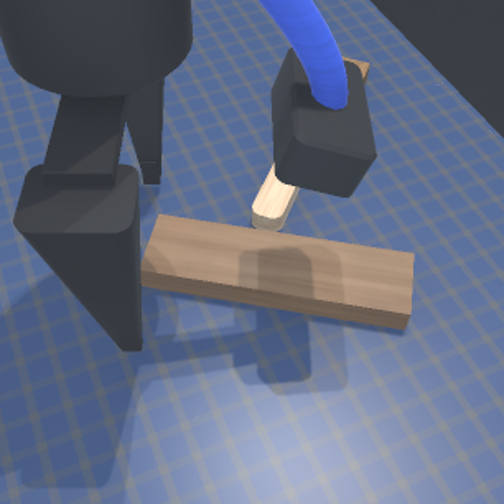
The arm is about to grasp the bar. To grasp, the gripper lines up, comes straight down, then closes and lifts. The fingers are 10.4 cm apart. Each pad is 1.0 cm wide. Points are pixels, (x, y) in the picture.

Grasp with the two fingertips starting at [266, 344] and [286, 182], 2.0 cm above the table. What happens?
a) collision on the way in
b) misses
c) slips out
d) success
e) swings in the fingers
b
